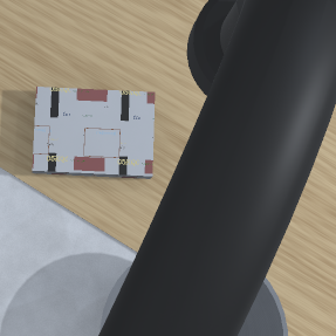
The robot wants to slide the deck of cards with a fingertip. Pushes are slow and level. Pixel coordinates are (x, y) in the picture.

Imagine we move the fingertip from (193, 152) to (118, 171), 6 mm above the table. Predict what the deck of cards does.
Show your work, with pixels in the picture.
In the picture, it goes mostly left.
The center of mass is at (93, 132).
The push's line passes below the center of mass.
Pushing left, below the center of mass, turns it clockwise.
Answer: It slides, and turns clockwise by about 20° (seen from above).
